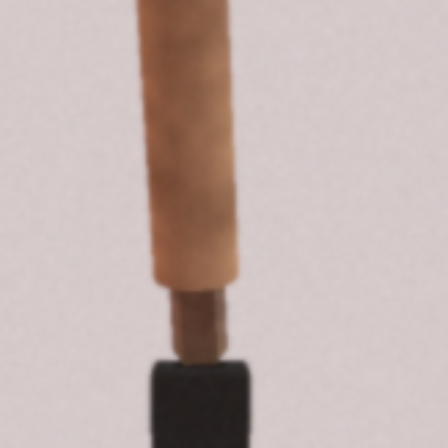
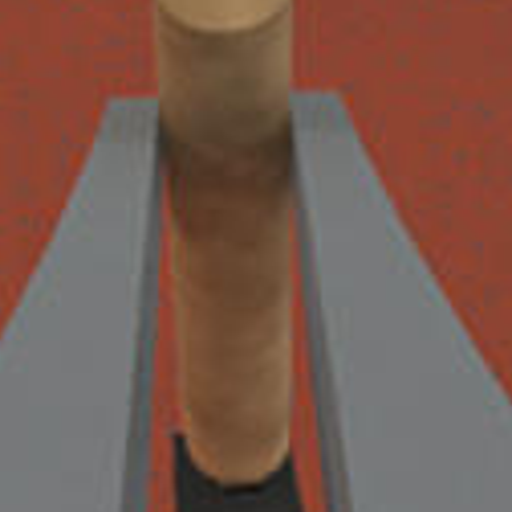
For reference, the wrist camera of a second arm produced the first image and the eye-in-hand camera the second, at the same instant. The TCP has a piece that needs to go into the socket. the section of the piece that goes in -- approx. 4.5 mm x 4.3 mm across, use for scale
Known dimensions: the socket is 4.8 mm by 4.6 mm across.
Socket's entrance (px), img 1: [200, 364]
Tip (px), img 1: [200, 355]
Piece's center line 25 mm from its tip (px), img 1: [185, 46]
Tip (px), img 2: [236, 461]
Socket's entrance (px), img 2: [236, 469]
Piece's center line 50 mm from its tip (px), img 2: [223, 74]
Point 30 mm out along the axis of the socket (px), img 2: [230, 138]
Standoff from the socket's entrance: 0.7 mm
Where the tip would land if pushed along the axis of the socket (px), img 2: [236, 468]
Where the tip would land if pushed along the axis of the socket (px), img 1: [200, 364]
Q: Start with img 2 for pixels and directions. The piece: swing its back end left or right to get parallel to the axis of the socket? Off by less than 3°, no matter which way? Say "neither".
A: neither
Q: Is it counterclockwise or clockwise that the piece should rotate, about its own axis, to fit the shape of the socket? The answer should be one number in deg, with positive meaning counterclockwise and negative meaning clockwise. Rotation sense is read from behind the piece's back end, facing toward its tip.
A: 0
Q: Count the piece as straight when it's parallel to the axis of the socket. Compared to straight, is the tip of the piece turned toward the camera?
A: No
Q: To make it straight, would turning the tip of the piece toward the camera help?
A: Yes
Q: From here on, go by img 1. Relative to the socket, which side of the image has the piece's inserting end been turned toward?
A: Right
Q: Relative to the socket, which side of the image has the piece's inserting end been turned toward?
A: Right
